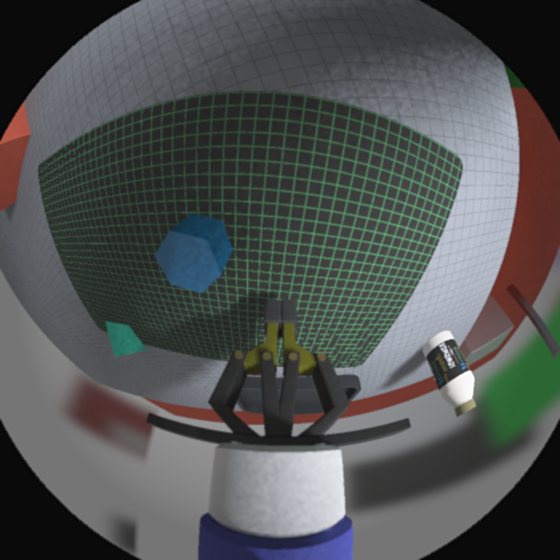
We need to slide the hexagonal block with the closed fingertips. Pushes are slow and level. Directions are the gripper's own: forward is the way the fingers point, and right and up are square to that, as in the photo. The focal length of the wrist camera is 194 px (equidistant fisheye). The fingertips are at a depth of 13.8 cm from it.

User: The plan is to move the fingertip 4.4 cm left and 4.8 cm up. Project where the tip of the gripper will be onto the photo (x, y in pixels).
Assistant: (207, 248)

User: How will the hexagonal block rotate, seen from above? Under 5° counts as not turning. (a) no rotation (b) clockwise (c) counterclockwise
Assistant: c
